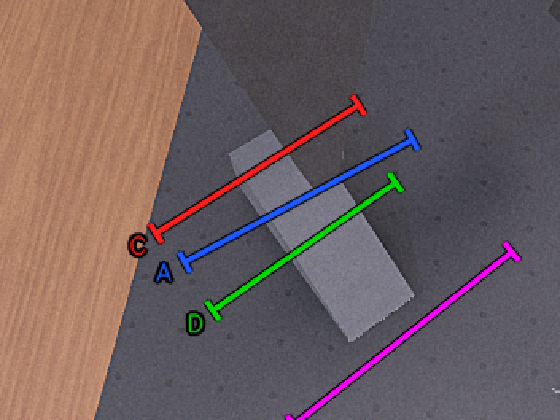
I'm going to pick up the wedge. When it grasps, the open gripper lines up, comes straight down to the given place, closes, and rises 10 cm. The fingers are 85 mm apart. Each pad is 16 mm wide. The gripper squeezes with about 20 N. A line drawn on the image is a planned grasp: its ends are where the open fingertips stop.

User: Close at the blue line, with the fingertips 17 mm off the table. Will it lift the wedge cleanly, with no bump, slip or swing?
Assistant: Yes.
